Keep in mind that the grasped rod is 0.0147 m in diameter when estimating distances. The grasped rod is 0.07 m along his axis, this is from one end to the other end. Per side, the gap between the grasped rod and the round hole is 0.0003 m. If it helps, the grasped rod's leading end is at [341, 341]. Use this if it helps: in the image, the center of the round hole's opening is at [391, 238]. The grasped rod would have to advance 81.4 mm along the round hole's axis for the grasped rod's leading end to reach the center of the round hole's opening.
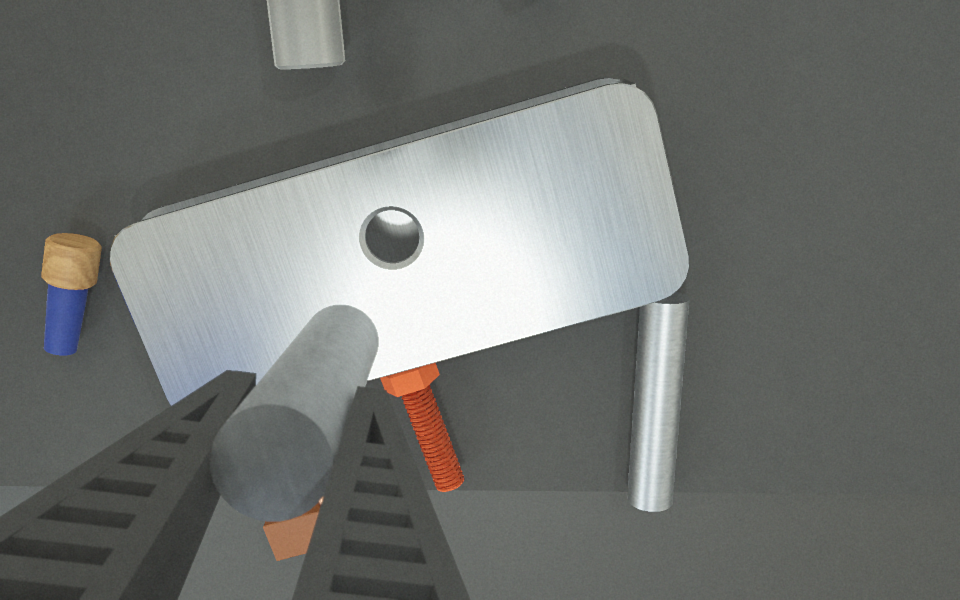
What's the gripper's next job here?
Tilt the grasped rod's rear end 8° down in the image, pivoting on its tip. Shift the grasped rod 3 mm right and 1 mm up in the image. Then slide it straight in.
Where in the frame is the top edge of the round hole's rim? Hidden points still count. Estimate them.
[390, 211]
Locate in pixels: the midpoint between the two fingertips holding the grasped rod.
[305, 400]
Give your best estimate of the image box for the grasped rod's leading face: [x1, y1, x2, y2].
[303, 304, 378, 377]
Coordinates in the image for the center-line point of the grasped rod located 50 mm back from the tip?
[298, 415]
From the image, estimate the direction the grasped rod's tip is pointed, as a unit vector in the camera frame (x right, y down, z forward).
[-0.03, -0.17, 0.99]
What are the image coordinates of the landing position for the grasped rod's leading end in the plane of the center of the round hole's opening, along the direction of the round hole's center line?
[380, 241]
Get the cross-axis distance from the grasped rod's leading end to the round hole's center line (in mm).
3 mm
